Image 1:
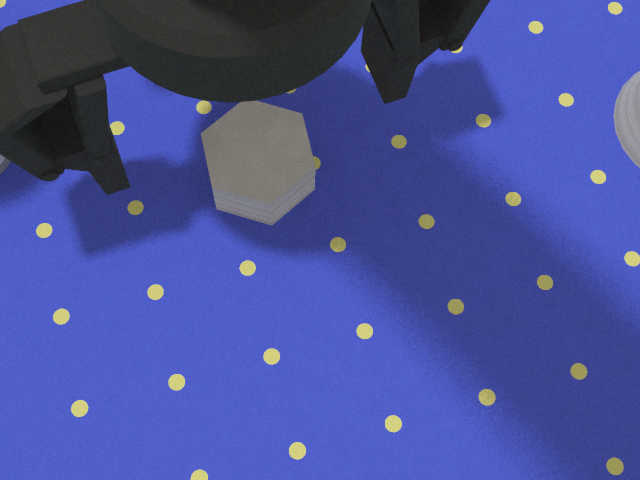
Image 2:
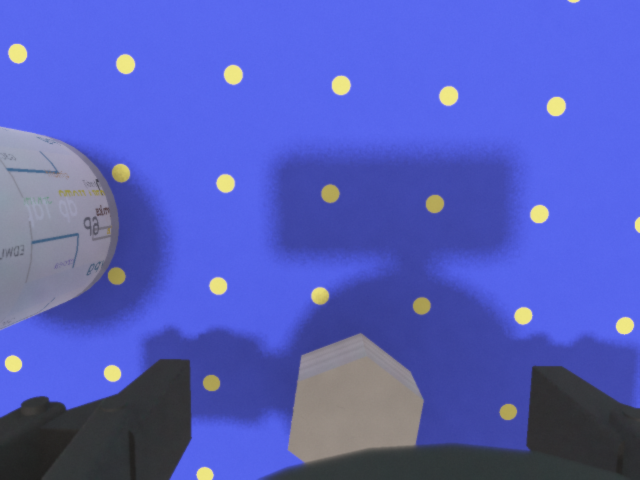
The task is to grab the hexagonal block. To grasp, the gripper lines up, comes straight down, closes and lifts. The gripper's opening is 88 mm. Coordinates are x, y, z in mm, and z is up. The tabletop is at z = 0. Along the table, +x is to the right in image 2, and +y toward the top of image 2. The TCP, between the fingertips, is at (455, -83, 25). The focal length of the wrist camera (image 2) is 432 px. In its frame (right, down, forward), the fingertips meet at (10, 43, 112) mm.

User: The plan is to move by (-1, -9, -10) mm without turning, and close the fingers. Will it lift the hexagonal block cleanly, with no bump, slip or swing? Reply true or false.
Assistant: true
